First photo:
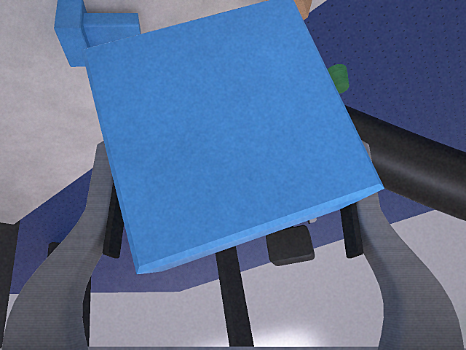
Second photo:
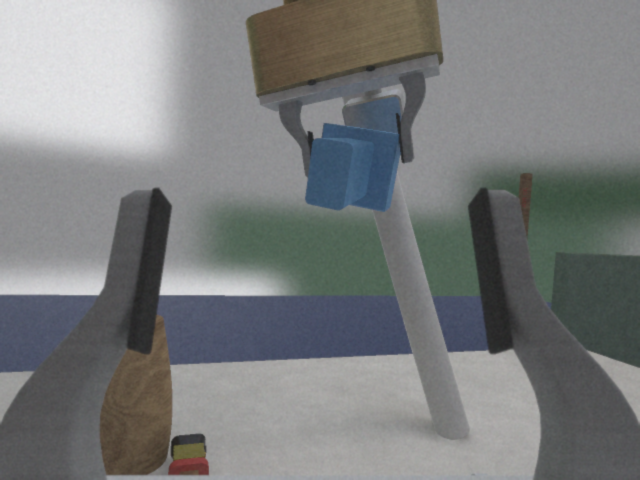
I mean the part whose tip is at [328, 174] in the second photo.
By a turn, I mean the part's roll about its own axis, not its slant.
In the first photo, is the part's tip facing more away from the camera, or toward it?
Away
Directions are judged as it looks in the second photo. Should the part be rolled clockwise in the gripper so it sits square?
No
